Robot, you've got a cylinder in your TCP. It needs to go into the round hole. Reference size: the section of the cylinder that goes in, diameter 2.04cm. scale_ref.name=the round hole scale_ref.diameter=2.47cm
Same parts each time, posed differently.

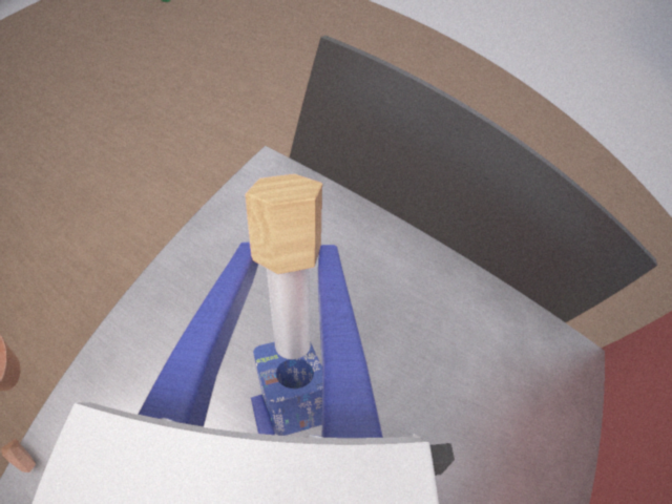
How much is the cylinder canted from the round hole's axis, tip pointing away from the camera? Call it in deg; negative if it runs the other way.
0.0
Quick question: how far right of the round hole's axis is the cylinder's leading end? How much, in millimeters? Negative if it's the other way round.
0.0
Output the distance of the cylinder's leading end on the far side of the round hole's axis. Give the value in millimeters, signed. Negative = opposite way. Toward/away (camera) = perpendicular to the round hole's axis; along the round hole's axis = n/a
0.0
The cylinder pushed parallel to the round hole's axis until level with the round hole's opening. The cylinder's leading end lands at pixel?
(294, 373)

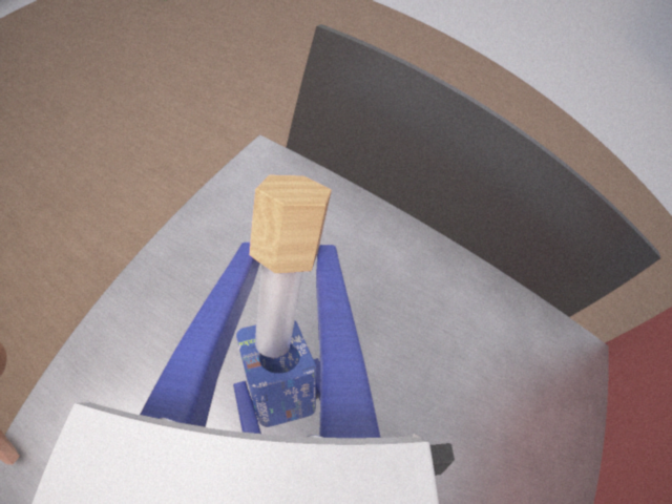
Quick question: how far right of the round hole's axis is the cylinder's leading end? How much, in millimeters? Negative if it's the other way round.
-3.4
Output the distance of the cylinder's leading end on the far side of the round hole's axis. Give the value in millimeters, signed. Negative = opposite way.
4.4
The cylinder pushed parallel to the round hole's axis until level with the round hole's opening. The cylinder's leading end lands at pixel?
(273, 351)

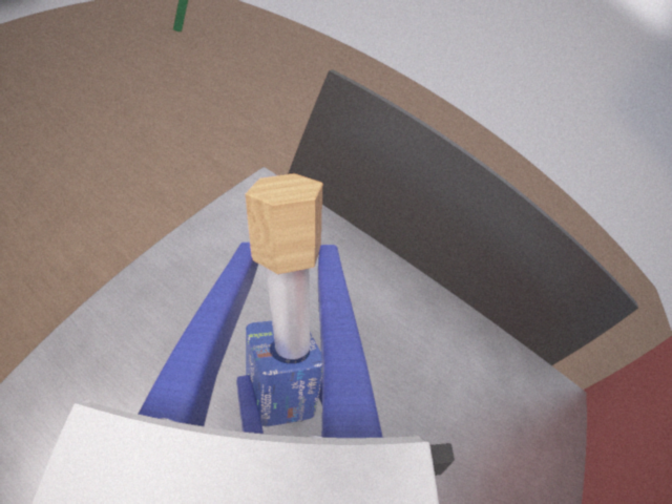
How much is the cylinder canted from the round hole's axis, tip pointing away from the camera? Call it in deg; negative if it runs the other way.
9.2
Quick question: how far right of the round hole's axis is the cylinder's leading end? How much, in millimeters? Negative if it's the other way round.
1.8
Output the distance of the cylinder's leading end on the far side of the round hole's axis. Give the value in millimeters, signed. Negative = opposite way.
-2.2
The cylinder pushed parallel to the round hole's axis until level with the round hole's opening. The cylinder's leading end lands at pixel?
(292, 352)

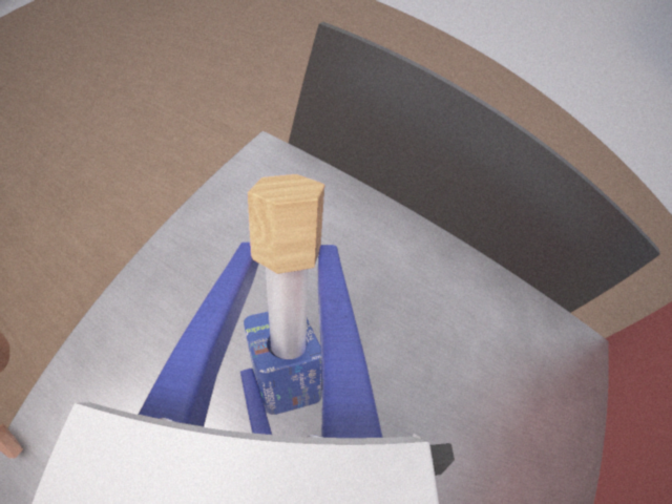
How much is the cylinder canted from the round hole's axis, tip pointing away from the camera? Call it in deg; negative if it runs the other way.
-0.3
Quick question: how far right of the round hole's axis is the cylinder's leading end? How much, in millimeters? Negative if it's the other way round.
0.9
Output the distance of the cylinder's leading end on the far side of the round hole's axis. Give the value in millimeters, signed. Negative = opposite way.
-5.0
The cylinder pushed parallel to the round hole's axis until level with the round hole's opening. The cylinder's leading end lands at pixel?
(288, 349)

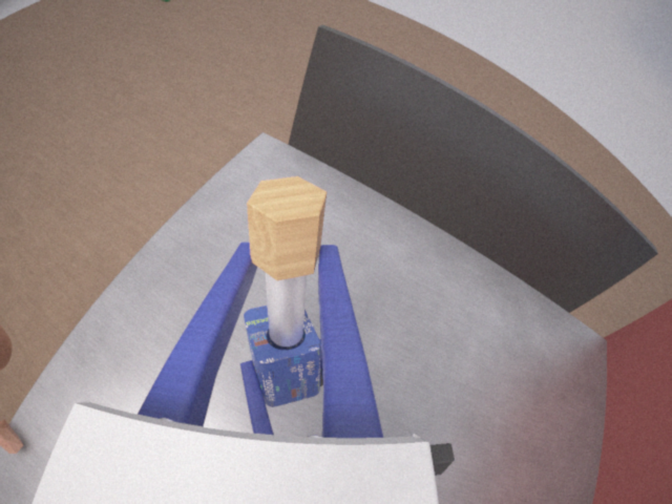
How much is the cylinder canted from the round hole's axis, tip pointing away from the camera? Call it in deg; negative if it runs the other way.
10.4
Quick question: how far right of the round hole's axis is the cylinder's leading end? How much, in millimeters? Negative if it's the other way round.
0.3
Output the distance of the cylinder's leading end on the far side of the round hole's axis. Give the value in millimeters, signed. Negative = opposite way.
-0.6
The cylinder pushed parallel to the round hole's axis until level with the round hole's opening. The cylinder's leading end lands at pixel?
(286, 335)

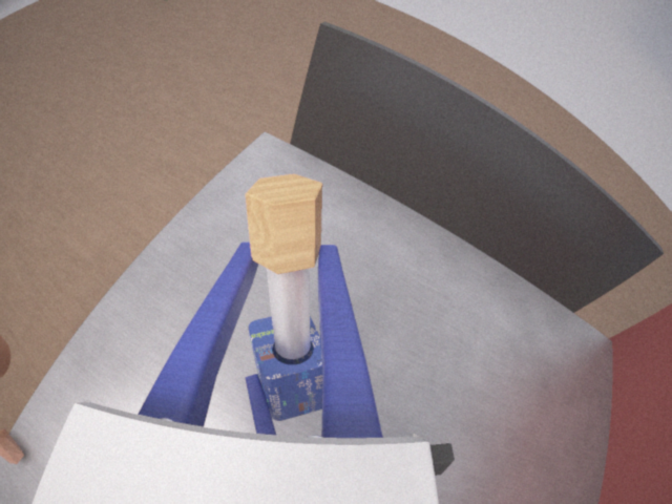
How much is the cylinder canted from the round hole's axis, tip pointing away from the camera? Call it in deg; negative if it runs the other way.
0.0
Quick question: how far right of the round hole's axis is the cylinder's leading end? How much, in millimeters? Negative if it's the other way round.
0.0
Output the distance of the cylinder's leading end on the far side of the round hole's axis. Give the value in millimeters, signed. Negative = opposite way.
0.5
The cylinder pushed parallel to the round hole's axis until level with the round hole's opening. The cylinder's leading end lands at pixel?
(292, 347)

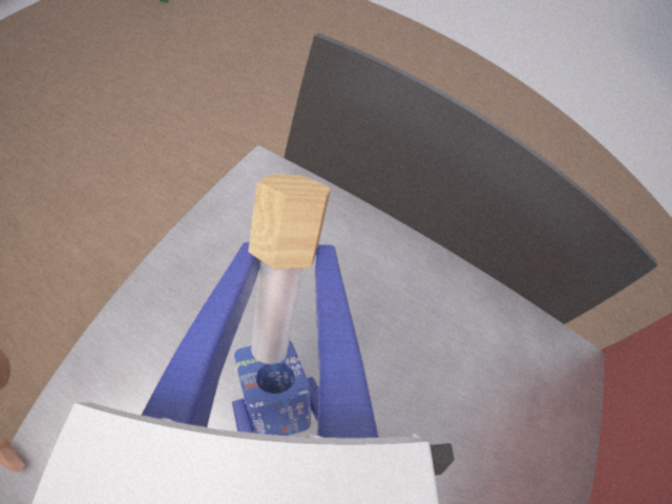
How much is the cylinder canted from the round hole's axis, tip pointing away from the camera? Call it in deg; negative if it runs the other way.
-3.3
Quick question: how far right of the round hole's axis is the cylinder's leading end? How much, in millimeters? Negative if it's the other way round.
-1.7
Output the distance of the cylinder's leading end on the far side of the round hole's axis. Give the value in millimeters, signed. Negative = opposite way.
1.3
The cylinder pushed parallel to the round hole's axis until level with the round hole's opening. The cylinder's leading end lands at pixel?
(272, 376)

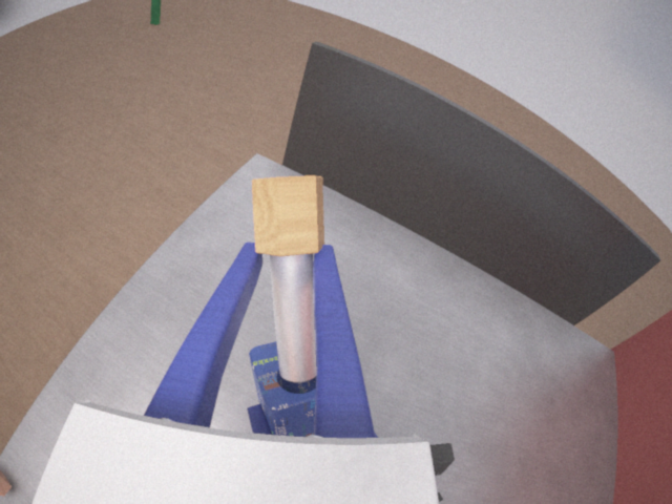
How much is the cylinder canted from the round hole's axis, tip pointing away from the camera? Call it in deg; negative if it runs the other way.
-18.5
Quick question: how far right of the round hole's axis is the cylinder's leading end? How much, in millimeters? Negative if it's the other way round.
0.2
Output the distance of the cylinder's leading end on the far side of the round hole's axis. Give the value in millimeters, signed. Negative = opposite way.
-2.6
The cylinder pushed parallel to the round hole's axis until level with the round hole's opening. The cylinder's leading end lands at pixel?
(299, 379)
